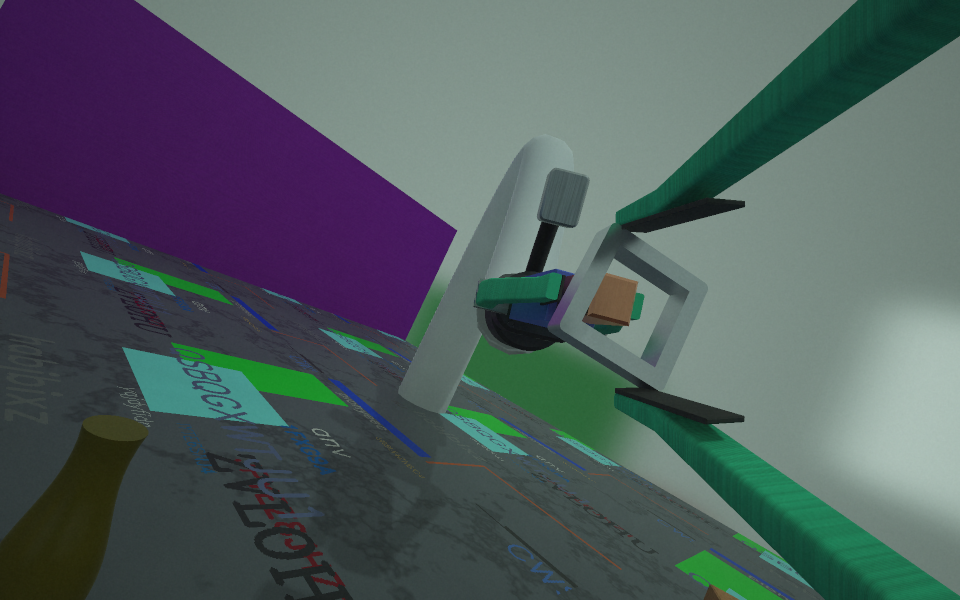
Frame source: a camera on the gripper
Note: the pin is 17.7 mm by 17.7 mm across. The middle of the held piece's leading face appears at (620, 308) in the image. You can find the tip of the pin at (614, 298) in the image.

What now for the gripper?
Tilt the held piece's tail end 5° down in the image, pivoting on its leading end. Turn it 18° counterclockwise, as seen from its tail end. Shift the held piece 3.7 mm up in the image and 14.2 mm away from the camera. Then push it straight on.

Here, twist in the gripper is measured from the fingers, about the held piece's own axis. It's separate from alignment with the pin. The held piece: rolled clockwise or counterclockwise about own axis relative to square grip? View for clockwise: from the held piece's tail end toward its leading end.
clockwise

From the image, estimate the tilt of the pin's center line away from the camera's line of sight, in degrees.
29°

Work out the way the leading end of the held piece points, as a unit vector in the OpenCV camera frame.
[-0.23, 0.12, 0.97]

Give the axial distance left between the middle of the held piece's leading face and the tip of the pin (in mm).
29.1 mm
